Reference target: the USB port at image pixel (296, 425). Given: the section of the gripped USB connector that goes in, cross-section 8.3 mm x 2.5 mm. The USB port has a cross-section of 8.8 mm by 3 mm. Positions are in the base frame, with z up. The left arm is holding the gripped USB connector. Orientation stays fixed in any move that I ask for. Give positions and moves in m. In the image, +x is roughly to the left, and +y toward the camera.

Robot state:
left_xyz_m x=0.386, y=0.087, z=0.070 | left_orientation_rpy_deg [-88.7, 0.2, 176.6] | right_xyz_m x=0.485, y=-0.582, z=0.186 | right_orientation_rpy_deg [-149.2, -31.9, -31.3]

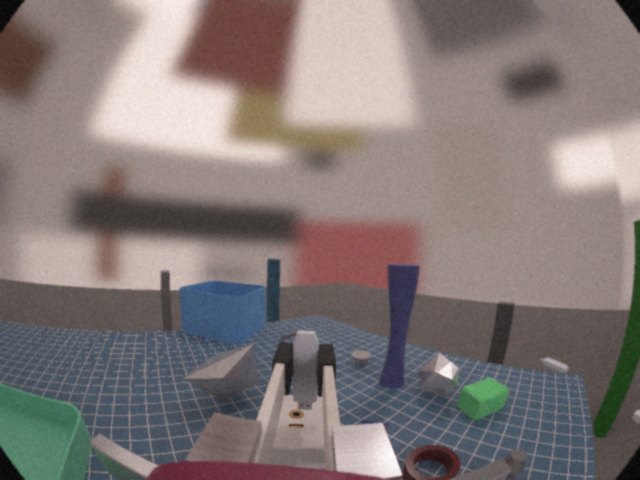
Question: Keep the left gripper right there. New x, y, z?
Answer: x=0.386, y=0.087, z=0.070
